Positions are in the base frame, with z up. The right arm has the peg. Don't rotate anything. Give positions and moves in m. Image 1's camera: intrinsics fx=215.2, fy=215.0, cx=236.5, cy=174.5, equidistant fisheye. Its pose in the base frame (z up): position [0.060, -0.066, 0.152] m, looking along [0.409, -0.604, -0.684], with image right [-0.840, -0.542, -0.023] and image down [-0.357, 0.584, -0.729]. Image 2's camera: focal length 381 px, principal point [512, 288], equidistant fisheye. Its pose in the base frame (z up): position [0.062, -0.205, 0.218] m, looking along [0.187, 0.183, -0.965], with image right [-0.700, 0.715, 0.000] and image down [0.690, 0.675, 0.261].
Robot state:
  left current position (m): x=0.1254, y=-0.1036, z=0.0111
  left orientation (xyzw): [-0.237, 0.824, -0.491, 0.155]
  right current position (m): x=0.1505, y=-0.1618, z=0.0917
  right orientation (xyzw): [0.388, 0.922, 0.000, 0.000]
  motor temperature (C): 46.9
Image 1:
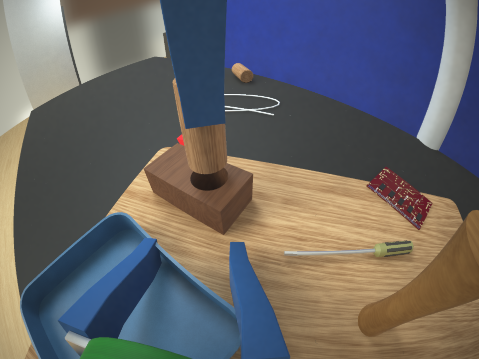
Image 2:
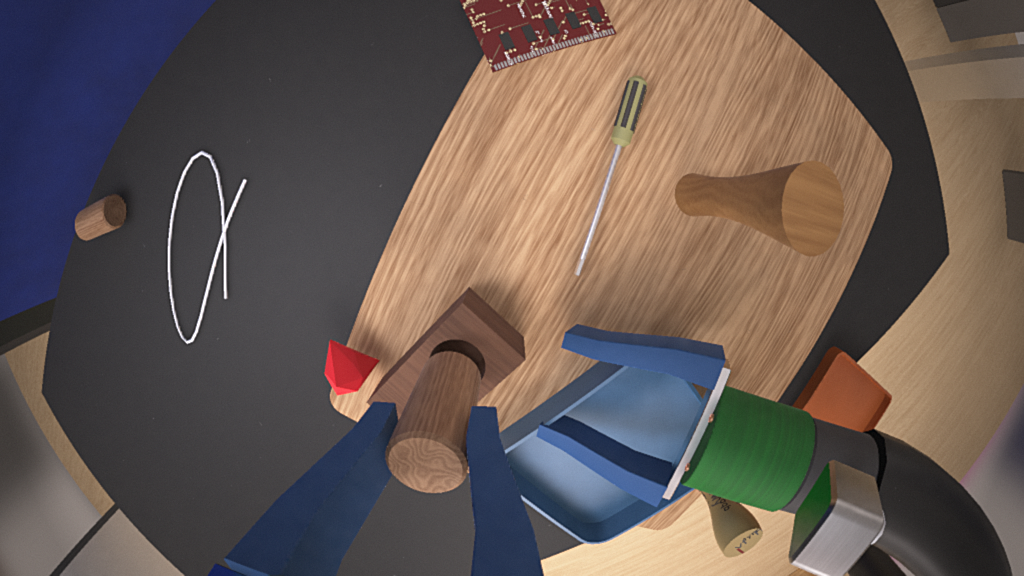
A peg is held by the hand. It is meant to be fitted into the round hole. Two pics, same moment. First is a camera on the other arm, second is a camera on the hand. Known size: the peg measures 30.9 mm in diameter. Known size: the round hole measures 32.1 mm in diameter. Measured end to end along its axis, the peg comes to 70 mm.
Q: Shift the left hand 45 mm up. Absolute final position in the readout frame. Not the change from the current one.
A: x=0.1254, y=-0.1036, z=0.0561
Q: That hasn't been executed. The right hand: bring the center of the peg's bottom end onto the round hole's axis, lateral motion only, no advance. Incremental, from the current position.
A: x=0.0000, y=0.0011, z=0.0000
